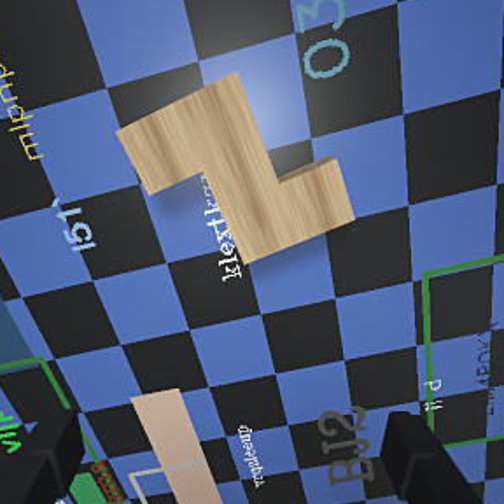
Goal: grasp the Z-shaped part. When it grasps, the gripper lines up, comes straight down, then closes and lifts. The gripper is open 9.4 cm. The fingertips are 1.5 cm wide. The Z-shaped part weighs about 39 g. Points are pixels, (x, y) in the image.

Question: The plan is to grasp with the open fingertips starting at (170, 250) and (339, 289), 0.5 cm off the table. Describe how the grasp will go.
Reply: A finger catches its edge, and pushes it aside.
